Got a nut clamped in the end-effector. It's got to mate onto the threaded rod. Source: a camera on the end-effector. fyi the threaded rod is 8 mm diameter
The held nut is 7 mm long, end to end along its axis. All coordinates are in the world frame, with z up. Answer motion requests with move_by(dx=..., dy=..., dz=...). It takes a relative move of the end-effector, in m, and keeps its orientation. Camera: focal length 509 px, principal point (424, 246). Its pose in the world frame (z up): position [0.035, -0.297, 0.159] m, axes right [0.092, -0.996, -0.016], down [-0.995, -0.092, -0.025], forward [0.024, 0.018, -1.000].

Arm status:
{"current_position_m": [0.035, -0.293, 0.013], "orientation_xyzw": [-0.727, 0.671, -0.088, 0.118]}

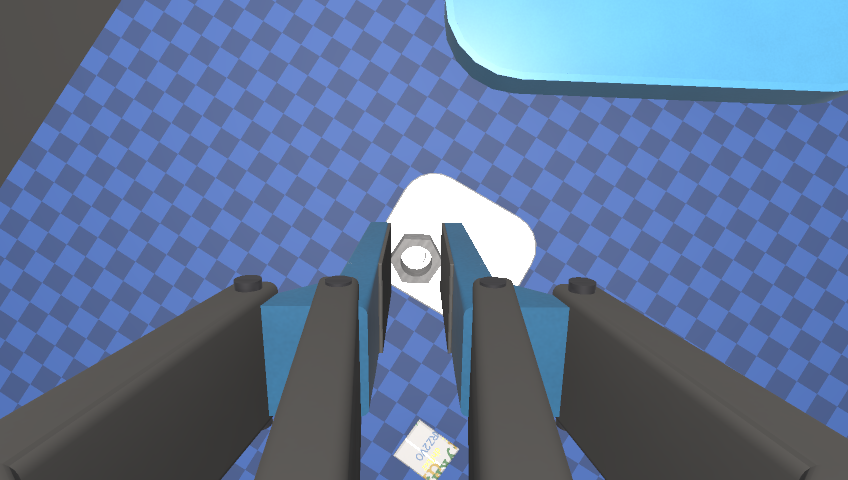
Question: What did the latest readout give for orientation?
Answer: [-0.727, 0.671, -0.088, 0.118]
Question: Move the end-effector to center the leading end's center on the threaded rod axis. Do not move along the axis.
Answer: move_by(dx=0.000, dy=0.001, dz=0.000)
